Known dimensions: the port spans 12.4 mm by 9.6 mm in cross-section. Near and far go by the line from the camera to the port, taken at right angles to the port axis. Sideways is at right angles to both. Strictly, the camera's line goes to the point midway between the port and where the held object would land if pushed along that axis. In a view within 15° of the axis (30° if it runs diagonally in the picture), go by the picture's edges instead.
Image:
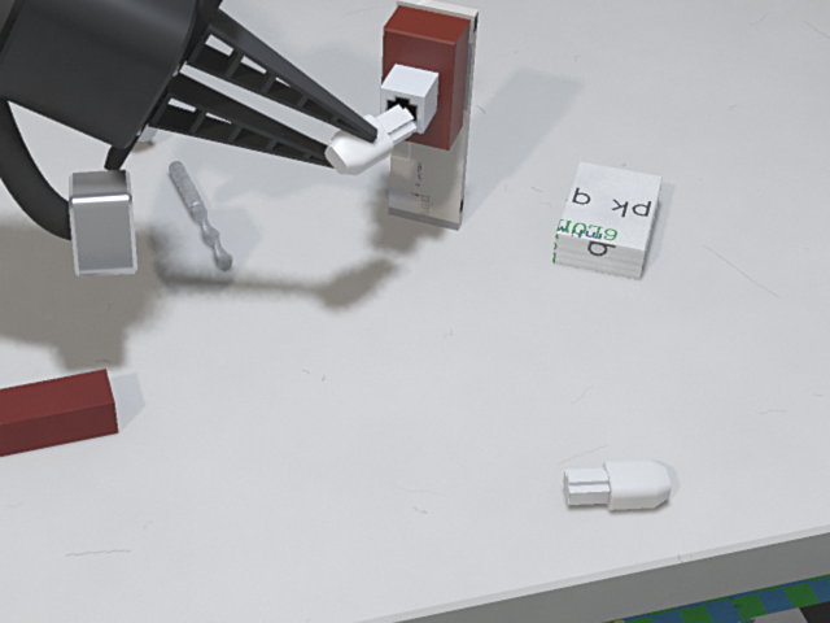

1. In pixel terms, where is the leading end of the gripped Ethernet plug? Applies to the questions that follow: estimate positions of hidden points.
[404, 120]

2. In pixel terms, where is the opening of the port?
[401, 110]

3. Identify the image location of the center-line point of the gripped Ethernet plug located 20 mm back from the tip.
[369, 140]

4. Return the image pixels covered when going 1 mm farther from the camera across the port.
2.0

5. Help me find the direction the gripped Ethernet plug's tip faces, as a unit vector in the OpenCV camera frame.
[0.70, -0.47, 0.54]

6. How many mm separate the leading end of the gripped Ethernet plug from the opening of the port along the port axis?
5.6 mm

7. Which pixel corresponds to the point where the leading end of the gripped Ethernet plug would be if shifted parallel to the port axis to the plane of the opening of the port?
[409, 112]

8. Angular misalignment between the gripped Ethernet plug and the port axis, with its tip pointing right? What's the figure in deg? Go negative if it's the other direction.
+22

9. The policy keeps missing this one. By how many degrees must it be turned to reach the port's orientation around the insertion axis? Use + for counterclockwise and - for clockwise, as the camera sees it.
29°

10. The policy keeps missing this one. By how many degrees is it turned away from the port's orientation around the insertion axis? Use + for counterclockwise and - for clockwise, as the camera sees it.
-29°

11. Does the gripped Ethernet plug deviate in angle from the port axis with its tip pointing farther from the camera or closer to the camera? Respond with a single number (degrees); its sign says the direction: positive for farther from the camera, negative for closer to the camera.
-12

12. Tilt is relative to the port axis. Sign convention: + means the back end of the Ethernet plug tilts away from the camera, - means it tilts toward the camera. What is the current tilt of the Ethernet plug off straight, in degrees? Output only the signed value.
+12

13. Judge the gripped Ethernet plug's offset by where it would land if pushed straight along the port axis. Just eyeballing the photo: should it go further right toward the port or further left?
It should go further left.

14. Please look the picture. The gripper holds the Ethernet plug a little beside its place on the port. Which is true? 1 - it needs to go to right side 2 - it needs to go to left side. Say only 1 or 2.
2
